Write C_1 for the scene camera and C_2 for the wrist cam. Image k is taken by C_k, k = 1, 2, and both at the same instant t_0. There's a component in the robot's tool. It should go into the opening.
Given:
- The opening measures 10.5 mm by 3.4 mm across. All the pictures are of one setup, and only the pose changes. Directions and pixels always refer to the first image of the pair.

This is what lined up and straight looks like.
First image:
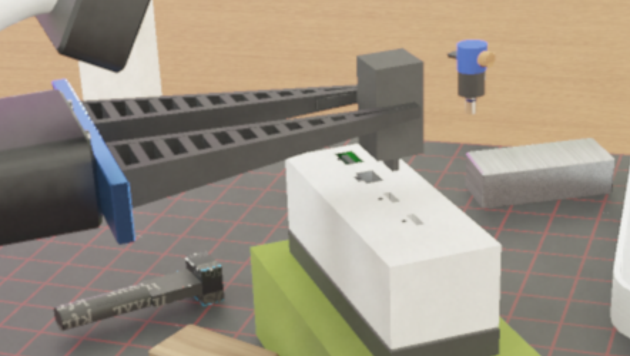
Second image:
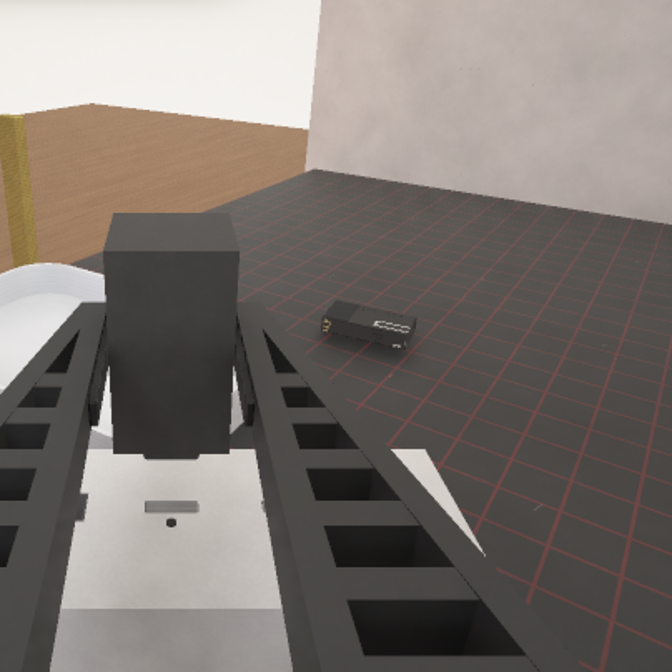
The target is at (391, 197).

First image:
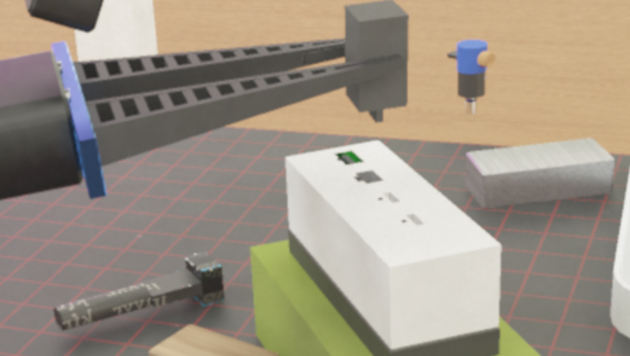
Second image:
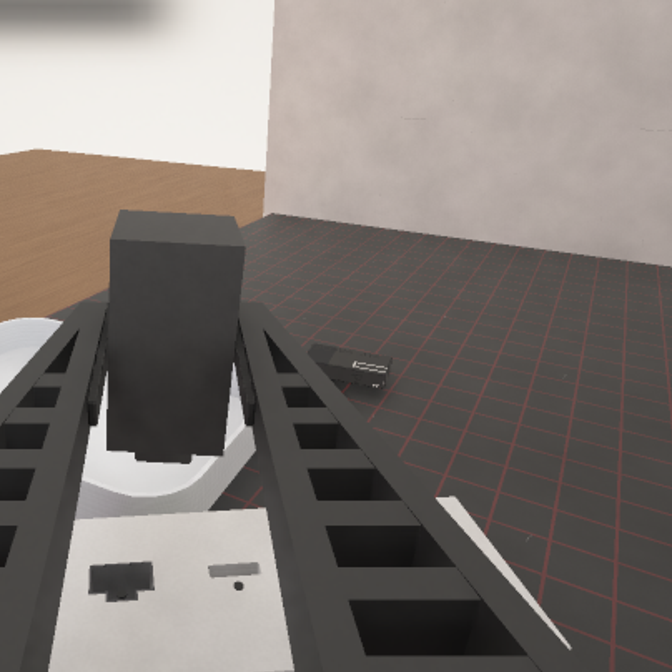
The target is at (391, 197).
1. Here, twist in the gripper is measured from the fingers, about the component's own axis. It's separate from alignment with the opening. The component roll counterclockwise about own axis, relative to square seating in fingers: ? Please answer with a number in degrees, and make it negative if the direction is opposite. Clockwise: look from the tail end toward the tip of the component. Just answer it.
0

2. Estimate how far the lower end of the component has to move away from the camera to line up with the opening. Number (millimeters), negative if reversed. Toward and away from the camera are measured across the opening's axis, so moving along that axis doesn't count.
-13.1

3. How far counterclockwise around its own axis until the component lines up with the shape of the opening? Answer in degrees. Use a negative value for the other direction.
5

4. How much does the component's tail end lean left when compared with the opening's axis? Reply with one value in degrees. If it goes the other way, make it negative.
-1

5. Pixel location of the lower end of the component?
(375, 117)

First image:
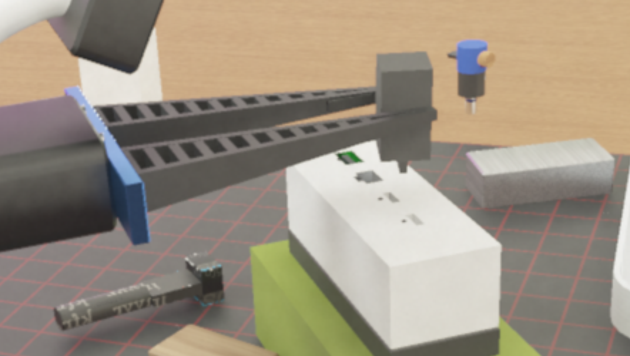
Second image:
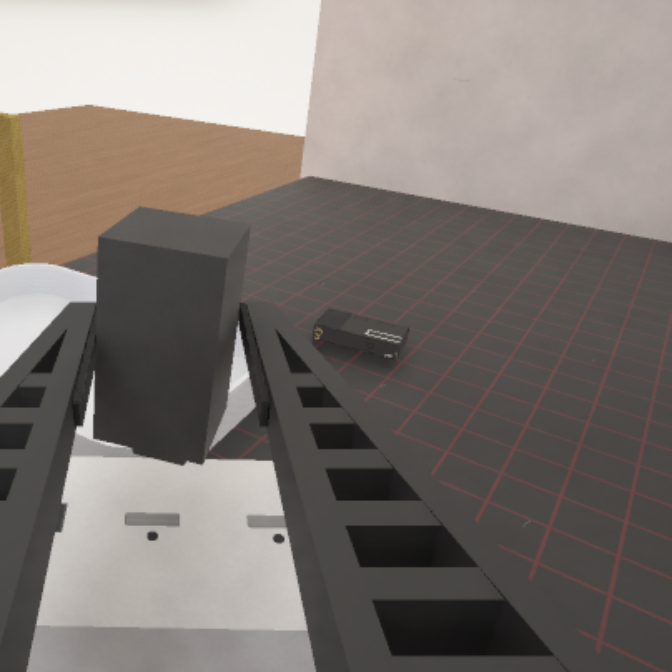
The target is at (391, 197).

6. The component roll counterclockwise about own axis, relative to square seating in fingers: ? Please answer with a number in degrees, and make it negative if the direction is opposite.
-16

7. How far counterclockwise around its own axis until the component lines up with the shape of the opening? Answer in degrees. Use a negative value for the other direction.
16

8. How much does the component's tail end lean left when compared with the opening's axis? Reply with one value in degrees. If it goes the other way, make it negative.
-2

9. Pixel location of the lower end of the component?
(402, 168)

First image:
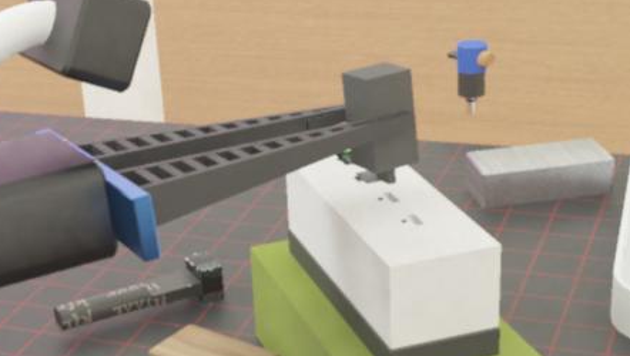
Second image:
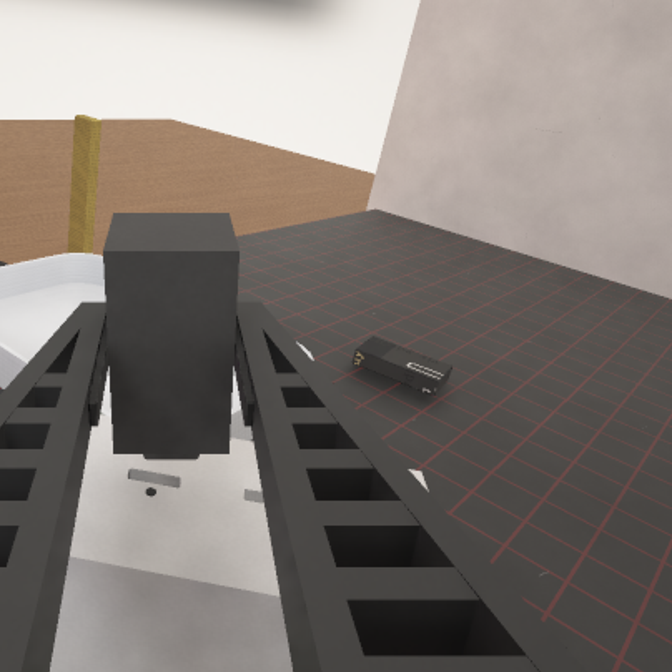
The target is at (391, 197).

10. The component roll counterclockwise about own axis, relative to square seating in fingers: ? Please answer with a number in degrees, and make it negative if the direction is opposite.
0

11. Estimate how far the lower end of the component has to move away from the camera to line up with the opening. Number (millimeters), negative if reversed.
3.6

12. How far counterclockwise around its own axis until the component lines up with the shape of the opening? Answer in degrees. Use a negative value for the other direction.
-8

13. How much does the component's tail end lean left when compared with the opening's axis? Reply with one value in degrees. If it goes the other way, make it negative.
5

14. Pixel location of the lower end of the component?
(386, 181)
